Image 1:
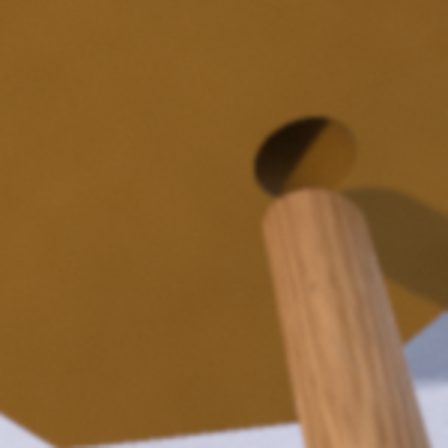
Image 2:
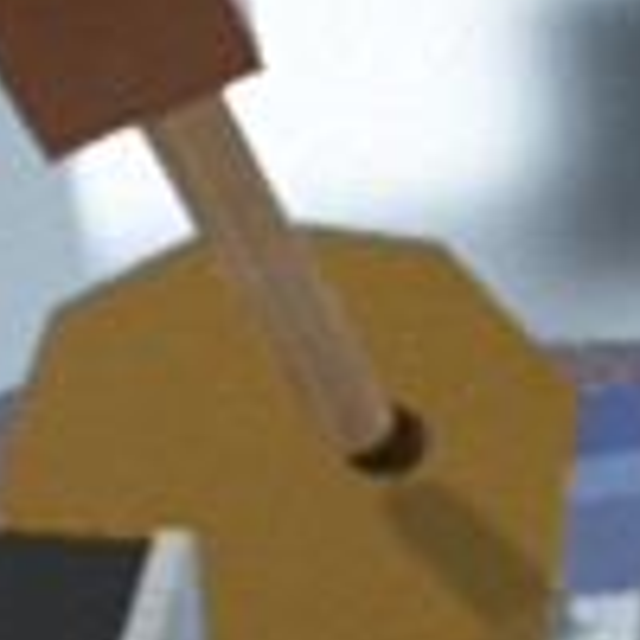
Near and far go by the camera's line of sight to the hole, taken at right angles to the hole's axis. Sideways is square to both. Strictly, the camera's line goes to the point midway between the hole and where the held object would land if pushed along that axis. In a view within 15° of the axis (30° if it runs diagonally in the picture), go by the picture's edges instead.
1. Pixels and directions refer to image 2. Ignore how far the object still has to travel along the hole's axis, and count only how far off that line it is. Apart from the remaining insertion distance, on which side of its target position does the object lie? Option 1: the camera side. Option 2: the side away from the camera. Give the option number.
1
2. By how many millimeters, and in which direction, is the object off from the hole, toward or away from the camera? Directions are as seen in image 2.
3 mm toward the camera
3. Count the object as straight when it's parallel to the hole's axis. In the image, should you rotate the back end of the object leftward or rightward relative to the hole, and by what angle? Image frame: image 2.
Rightward, 20°
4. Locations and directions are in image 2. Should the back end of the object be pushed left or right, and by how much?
Right, 20°
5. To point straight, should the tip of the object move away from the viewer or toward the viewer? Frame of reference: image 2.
away
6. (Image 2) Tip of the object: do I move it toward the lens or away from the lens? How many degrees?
Away from the lens, 7°
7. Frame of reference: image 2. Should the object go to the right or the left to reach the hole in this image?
The right
